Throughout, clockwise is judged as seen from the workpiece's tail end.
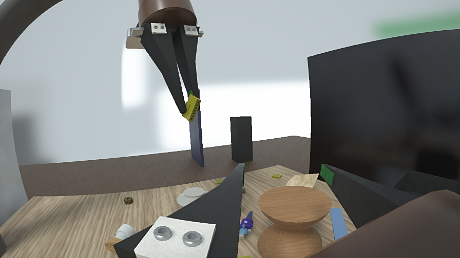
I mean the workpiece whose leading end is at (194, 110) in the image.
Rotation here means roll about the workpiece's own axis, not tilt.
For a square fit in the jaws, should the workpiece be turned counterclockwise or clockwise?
clockwise
